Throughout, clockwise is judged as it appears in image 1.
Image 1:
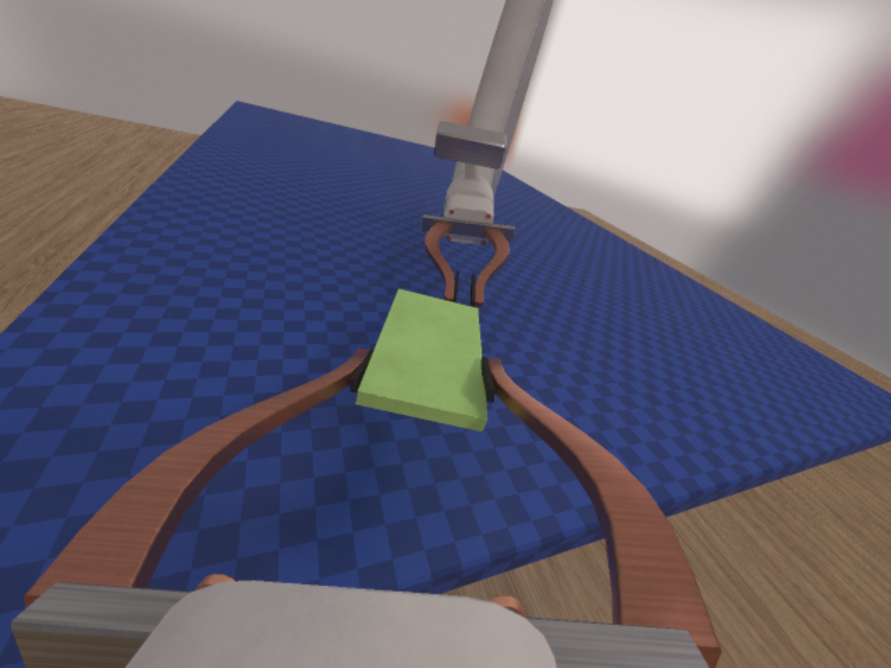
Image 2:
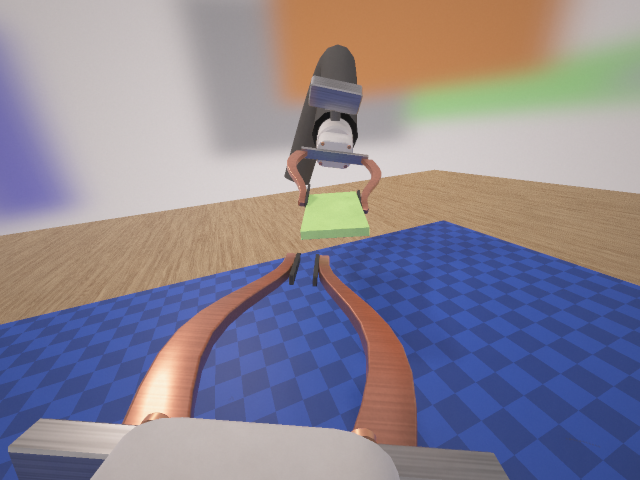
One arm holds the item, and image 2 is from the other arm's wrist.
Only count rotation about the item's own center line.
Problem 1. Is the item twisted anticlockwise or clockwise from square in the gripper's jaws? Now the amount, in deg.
clockwise, 11°
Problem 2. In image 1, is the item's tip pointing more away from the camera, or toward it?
away
